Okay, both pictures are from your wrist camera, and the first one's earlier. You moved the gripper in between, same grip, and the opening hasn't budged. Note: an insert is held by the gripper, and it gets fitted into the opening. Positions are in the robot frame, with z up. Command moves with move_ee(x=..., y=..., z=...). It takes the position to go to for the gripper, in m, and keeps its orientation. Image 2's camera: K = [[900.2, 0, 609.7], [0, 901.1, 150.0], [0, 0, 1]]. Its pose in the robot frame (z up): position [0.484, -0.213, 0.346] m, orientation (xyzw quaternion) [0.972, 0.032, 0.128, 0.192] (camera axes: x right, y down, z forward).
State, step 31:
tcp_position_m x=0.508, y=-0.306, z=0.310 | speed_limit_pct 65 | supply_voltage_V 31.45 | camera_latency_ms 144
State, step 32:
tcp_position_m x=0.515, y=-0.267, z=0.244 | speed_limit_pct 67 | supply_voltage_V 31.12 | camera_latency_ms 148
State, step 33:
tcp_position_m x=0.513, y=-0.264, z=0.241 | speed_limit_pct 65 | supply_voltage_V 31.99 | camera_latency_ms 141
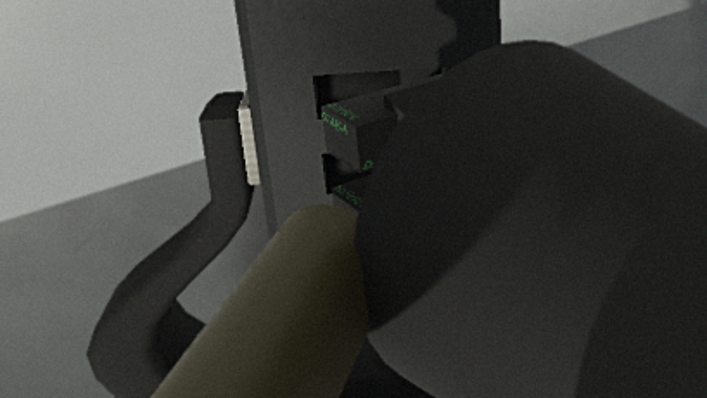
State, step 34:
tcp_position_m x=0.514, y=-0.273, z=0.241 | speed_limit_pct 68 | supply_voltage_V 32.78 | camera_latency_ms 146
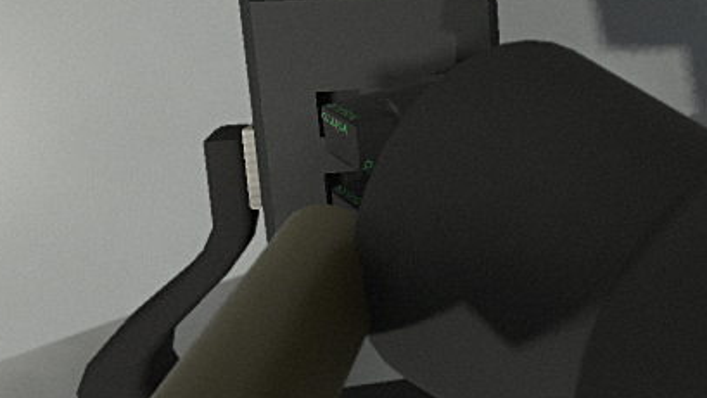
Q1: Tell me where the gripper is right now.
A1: x=0.514, y=-0.273, z=0.241

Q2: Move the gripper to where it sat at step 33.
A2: move_ee(x=0.513, y=-0.264, z=0.241)

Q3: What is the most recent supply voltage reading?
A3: 32.78 V
